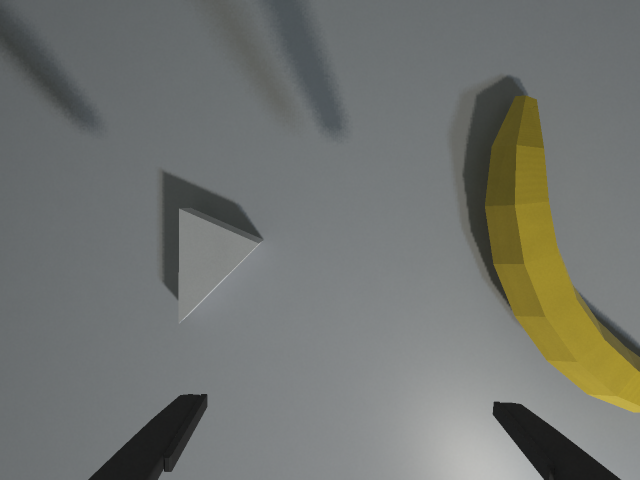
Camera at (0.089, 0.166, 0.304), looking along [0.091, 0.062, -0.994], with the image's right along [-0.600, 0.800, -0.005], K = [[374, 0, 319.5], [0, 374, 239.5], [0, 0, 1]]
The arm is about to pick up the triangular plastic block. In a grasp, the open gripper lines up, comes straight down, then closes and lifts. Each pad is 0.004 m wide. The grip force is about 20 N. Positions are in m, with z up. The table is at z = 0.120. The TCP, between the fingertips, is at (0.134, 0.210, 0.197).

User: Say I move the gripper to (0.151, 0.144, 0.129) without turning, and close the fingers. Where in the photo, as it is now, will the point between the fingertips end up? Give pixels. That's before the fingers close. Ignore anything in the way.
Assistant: (206, 274)

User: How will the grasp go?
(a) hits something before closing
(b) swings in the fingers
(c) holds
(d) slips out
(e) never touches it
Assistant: c
